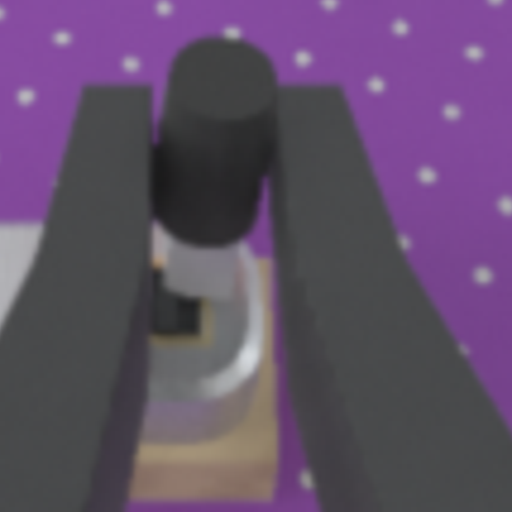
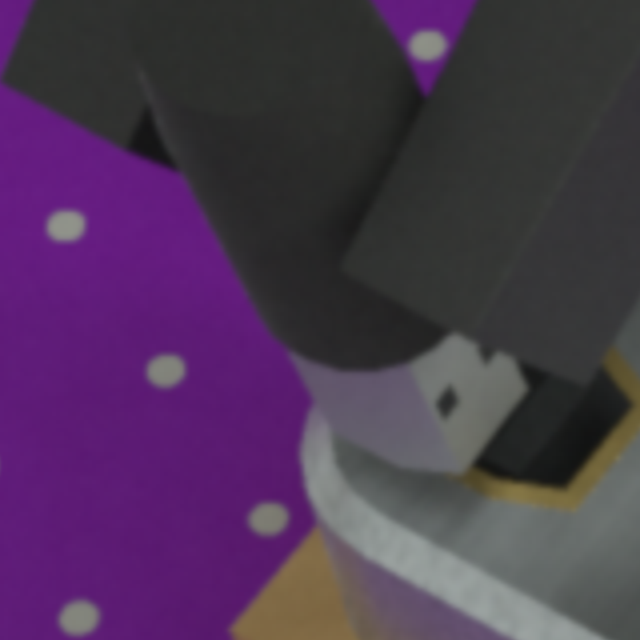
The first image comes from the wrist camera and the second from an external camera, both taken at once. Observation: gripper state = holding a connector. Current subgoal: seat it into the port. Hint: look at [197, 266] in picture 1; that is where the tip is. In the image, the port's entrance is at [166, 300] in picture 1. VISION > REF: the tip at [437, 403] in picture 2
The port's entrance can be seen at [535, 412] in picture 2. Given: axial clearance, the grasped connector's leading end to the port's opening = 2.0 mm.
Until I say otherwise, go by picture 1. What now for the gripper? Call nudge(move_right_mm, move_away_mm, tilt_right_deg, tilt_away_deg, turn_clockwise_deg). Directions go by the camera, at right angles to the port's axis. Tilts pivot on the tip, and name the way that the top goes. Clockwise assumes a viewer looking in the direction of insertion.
nudge(-3.4, -3.1, -4, -5, 0)
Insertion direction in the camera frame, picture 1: [0.00, 0.62, 0.78]
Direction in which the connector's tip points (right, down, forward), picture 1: [-0.06, 0.69, 0.72]
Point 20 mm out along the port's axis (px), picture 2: [479, 181]
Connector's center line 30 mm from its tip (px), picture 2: [268, 62]
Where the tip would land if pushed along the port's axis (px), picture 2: [442, 425]
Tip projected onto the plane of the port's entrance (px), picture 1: [197, 274]
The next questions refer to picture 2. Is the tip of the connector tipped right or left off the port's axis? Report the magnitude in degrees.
Right, 6°
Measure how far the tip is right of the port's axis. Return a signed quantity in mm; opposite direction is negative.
-5
